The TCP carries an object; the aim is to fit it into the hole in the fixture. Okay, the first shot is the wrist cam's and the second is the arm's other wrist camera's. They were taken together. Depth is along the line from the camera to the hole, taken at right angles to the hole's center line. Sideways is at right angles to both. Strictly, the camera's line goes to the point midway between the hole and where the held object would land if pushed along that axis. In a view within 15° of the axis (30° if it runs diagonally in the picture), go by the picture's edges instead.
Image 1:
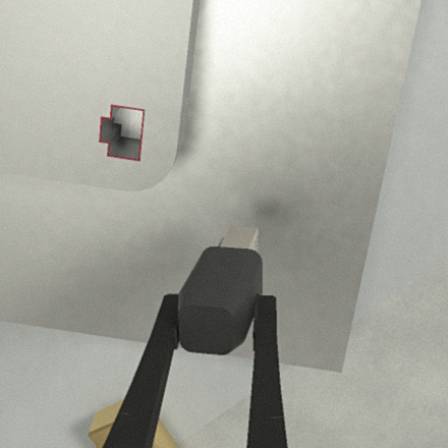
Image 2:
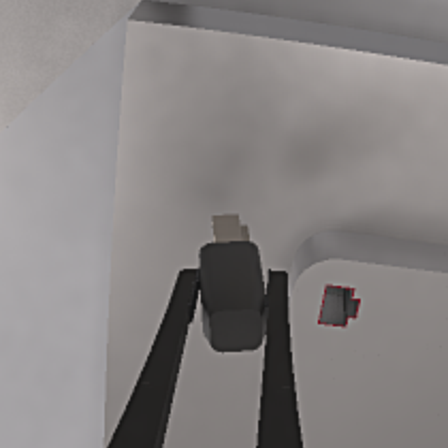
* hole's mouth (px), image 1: [125, 133]
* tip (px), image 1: [244, 248]
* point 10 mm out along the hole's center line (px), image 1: [117, 146]
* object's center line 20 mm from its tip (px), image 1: [227, 284]
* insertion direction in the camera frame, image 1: [0.06, -0.41, 0.91]
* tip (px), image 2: [226, 234]
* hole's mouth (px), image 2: [336, 306]
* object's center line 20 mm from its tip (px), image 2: [230, 277]
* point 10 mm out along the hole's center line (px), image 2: [337, 327]
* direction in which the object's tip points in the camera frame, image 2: [-0.09, -0.48, 0.88]
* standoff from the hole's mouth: 7 mm
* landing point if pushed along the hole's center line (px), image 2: [228, 220]
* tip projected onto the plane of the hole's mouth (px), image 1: [246, 235]

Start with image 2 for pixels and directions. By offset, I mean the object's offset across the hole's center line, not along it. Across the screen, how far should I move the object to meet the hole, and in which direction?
30 mm to the right

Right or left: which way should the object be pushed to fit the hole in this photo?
It should be pushed to the right.

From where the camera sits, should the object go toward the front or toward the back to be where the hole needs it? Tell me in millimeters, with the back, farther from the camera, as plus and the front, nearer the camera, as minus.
+26 mm

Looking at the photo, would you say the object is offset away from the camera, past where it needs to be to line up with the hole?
No

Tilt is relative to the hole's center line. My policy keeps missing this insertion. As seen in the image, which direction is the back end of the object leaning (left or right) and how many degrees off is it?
Right, 7.0 degrees

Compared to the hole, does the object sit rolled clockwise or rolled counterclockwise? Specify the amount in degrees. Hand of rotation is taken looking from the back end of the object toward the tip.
8.2° counterclockwise

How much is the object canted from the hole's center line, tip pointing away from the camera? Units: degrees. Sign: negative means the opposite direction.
-0.8

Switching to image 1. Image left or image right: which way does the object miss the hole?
Image right

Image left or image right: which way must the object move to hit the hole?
Image left
